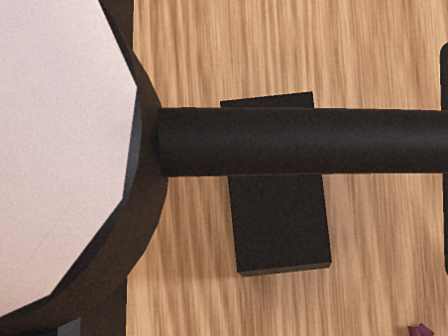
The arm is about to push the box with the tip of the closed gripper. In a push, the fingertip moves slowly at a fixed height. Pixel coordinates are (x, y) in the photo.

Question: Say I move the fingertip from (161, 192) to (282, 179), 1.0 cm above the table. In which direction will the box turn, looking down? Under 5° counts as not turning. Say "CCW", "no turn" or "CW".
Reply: CW
